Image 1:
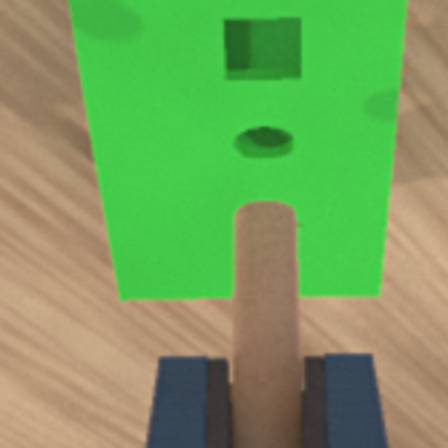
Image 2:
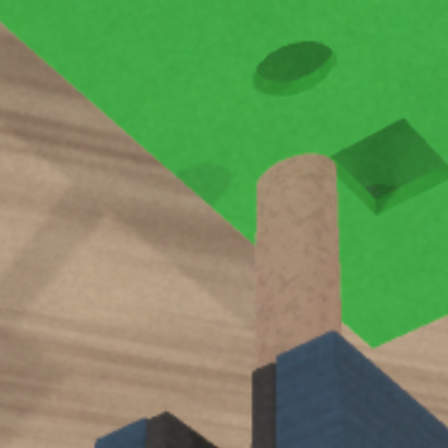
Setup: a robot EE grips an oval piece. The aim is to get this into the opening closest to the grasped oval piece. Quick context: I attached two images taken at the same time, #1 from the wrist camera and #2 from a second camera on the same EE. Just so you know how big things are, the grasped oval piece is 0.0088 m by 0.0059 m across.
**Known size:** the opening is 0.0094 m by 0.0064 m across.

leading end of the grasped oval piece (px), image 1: (265, 215)
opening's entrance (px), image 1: (264, 143)
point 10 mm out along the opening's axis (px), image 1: (265, 188)
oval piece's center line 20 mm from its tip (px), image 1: (266, 323)
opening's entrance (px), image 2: (294, 70)
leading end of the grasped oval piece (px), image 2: (296, 179)
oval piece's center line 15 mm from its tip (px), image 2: (297, 295)
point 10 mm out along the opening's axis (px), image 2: (294, 138)
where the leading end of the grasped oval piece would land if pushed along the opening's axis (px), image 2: (295, 71)
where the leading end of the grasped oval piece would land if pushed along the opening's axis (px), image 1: (264, 142)

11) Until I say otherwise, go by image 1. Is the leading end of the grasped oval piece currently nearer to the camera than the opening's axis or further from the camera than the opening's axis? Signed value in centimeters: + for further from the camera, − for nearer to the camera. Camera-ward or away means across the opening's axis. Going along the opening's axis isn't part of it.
-0.01

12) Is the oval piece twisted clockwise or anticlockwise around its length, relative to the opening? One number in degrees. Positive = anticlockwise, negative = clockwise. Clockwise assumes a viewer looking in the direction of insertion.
0

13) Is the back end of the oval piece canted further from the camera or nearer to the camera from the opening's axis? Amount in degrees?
0°
